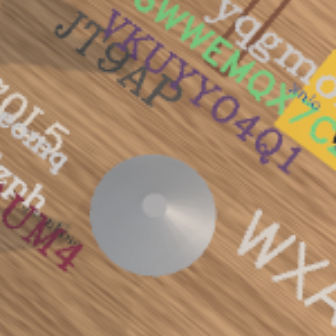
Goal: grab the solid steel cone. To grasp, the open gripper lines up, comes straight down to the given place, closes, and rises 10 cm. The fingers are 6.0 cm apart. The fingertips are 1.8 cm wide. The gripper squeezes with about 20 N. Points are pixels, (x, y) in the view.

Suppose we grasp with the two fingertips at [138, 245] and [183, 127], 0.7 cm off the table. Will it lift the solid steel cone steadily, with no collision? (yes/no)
no
